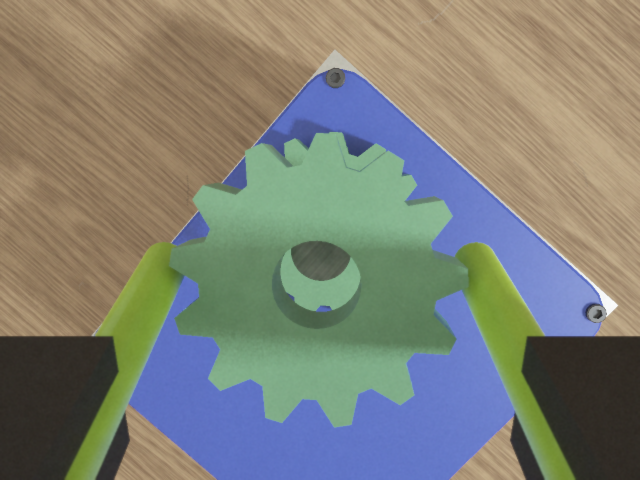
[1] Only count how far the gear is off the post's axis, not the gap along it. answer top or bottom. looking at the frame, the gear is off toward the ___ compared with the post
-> bottom
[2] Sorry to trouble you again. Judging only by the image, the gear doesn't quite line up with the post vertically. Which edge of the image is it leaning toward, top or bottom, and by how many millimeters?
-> Bottom, 2.6 mm
